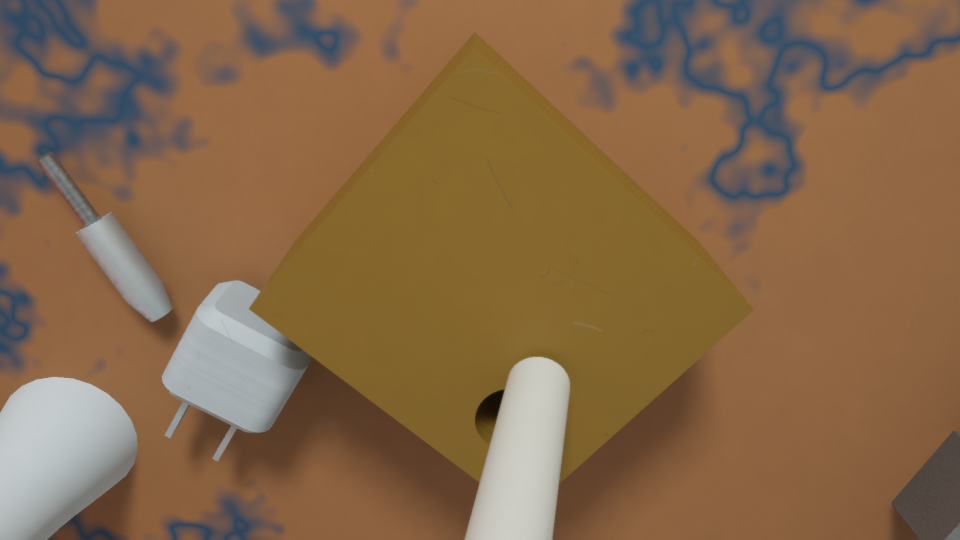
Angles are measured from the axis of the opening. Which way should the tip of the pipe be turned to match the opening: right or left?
Left
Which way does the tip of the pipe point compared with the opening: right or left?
Right
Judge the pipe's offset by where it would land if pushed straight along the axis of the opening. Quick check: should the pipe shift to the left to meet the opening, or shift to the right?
It should shift to the left.
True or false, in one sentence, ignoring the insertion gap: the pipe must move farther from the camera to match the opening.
True, it must move farther from the camera.
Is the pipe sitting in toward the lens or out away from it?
in
